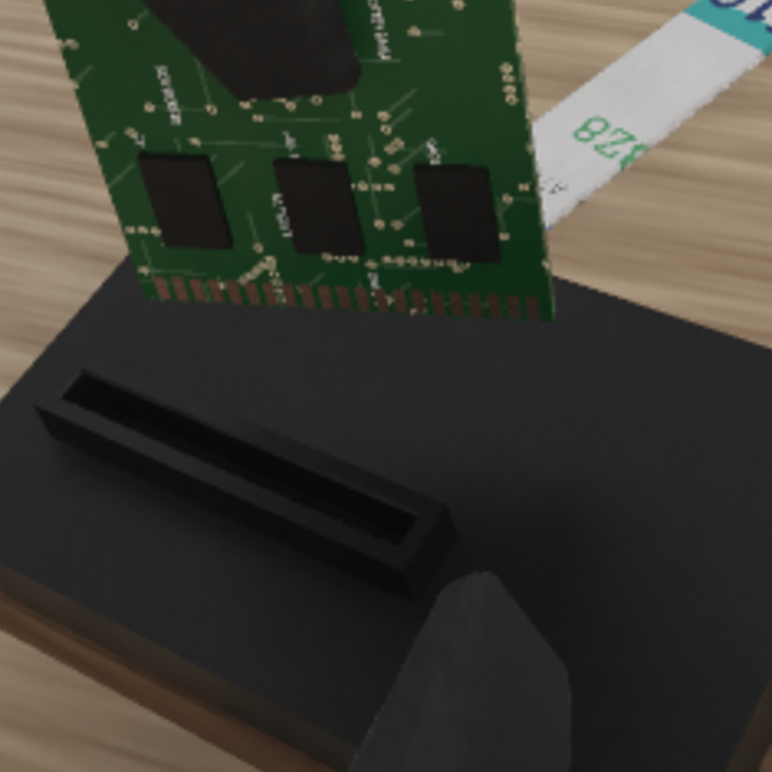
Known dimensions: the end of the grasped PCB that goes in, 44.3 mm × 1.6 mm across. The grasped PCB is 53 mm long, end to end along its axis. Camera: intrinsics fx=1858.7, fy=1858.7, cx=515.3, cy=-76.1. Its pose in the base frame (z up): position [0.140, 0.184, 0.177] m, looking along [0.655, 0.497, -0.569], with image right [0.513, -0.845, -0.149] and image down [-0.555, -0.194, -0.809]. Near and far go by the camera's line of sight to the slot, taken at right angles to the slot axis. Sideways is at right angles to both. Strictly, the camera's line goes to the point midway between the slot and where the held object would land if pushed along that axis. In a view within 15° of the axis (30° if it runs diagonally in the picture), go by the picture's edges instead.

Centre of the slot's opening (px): [229, 451]
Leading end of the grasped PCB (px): [347, 305]
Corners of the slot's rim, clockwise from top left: [81, 370], [416, 514], [396, 544], [60, 395]
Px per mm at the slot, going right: 9.7
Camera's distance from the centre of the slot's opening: 20.8 cm
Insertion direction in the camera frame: [0.18, 0.77, 0.61]
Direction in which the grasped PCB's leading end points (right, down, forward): [0.10, 0.78, 0.62]
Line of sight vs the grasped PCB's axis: 41°
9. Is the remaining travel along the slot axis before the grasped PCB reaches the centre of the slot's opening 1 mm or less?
No
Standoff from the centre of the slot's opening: 11 mm
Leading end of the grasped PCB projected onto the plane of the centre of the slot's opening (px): [372, 372]
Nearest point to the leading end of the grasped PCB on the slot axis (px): [198, 385]
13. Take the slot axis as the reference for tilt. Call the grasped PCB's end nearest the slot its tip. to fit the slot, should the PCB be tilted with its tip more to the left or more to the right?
right
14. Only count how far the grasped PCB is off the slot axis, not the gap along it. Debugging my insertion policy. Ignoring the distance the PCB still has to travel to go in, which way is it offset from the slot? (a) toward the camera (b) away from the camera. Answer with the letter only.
b
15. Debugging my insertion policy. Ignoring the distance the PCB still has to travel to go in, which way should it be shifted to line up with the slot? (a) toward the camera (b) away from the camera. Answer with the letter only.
a
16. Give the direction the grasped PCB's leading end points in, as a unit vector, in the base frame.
[0.03, 0.07, -1.00]
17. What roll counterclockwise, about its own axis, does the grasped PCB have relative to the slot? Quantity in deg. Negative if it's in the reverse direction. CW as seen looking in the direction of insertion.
22
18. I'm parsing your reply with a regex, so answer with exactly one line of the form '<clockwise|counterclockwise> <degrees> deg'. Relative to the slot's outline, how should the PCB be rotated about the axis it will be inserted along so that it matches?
clockwise 22 deg
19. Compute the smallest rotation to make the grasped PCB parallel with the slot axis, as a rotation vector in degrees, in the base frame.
[-4, -3, 0]
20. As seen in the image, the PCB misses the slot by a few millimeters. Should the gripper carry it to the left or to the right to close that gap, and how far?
To the left, 17 mm
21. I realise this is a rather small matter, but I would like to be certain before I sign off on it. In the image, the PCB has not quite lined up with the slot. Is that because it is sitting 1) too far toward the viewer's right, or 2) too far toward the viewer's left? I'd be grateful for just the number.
1
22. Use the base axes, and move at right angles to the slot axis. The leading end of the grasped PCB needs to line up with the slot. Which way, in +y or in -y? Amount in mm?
9 mm +y
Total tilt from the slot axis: 5°
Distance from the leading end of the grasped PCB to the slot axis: 17 mm
